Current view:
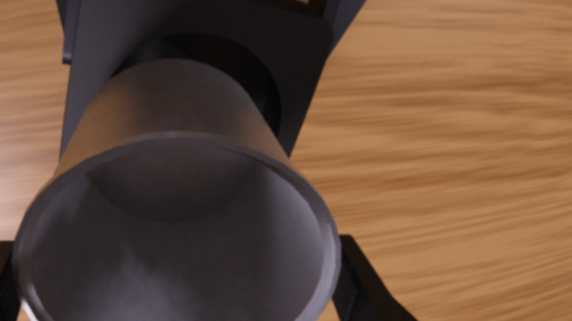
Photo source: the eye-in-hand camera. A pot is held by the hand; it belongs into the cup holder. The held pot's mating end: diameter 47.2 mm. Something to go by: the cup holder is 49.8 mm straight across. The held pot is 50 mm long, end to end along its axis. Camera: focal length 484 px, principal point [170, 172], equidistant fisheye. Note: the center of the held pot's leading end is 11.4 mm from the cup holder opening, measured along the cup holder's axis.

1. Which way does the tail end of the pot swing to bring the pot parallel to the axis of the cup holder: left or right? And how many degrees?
0 deg
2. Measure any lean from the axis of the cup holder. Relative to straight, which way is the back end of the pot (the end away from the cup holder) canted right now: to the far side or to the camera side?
Camera side
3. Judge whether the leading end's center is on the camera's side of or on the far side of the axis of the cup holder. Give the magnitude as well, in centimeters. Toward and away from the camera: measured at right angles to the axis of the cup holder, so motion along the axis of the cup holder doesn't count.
far side, 0.15 cm
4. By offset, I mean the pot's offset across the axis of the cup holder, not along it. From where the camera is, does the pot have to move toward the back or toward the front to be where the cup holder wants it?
front
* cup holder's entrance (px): [191, 120]
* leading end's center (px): [171, 148]
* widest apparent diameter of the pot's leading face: 185 px
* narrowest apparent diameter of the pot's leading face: 164 px
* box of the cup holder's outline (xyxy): [100, 32, 281, 194]
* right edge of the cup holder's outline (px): [281, 113]
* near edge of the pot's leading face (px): [162, 59]
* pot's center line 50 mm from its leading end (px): [177, 287]
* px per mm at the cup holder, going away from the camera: 3.3
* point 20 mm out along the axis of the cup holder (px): [196, 159]
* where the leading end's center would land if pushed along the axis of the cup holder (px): [170, 127]
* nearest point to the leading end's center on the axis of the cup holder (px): [194, 141]
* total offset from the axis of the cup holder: 0.61 cm
